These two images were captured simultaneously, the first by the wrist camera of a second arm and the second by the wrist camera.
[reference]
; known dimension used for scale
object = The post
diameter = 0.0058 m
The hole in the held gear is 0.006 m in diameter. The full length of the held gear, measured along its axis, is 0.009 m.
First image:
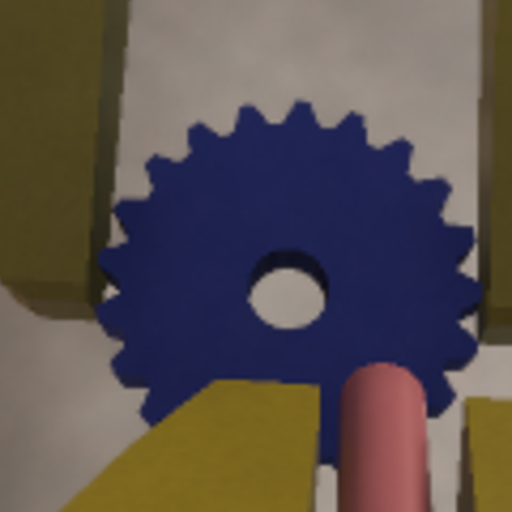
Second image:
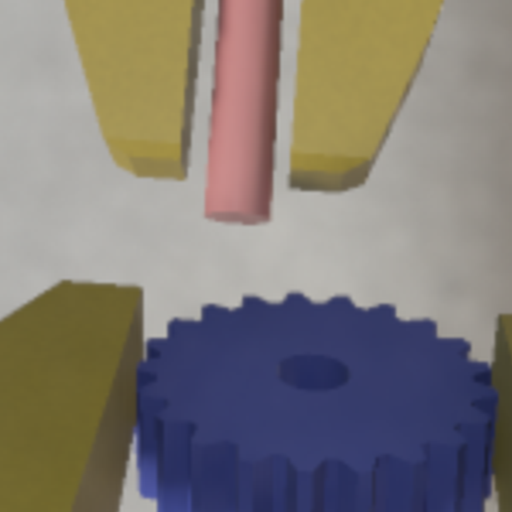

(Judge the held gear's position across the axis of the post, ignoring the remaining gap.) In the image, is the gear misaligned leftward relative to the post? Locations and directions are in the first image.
Yes

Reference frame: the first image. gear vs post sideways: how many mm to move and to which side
7 mm, right

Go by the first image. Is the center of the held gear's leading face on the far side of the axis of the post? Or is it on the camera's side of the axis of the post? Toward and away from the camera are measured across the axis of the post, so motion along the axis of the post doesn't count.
Camera's side

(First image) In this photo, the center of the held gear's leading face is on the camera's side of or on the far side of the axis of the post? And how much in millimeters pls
2 mm to the camera's side

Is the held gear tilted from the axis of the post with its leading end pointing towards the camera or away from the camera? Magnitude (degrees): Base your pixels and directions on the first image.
34° towards

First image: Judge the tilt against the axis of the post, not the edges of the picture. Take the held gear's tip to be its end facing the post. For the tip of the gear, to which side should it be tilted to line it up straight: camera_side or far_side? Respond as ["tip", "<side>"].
["tip", "far_side"]
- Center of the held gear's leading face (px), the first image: x=288, y=288
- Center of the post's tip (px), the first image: x=382, y=401
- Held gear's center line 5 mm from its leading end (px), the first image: x=287, y=298
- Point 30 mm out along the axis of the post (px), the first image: x=379, y=228
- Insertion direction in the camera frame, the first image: [-0.14, 0.32, -0.94]
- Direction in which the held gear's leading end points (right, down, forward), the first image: [-0.10, -0.26, -0.96]
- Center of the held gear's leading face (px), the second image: x=312, y=372
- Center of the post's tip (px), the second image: x=237, y=218
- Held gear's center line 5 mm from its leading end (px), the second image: x=311, y=425
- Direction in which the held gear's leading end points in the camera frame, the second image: [-0.02, -0.95, -0.30]
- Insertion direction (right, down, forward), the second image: [0.09, -0.96, 0.27]
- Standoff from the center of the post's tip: 13 mm
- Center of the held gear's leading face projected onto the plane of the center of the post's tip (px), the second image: x=320, y=219
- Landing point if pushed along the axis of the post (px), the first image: x=280, y=366

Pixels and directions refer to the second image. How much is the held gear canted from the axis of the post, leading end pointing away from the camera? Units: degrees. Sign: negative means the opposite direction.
-34

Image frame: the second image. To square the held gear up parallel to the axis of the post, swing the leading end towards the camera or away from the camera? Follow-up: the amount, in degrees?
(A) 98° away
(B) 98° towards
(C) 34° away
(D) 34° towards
C
